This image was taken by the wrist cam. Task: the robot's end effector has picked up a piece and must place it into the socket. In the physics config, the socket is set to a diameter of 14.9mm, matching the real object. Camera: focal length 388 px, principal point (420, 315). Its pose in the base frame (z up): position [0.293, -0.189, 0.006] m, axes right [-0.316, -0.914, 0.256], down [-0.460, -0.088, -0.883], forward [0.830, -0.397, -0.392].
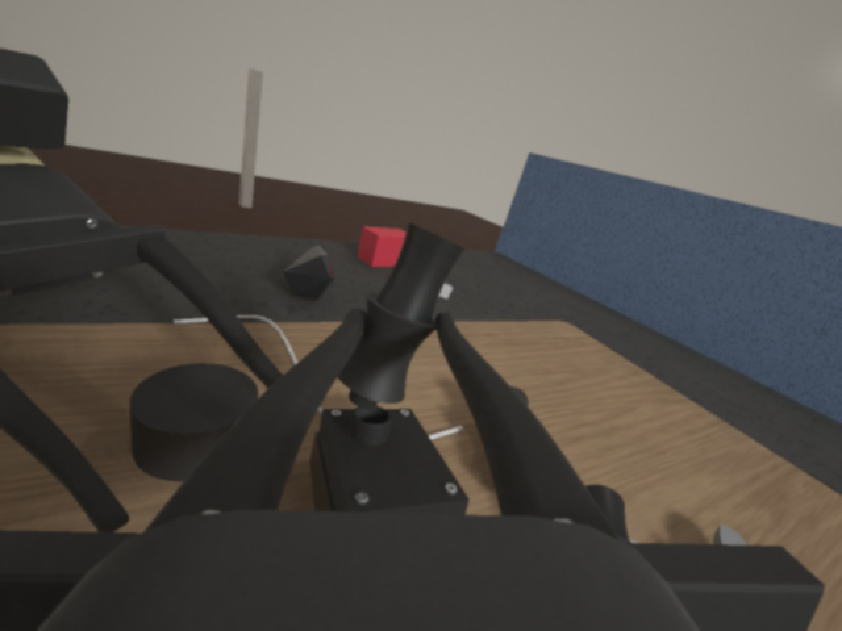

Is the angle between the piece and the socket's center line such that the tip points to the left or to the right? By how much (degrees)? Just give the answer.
13° left
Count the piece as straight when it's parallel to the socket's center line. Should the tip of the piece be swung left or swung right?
It should be swung right.
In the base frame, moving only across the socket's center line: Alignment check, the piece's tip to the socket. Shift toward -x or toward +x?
-x
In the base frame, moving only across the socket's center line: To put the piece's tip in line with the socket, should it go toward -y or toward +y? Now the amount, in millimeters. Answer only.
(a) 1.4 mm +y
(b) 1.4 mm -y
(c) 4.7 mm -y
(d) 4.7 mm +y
c
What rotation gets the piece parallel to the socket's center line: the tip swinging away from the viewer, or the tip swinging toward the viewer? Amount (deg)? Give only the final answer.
1° away
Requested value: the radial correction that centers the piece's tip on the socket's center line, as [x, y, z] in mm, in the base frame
[-2.9, -4.7, 0.5]
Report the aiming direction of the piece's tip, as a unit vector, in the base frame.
[-0.11, 0.22, -0.97]
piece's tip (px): (362, 400)
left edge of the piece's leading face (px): (348, 395)
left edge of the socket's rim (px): (355, 411)
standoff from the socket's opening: 4.9 mm
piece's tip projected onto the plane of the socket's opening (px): (360, 410)
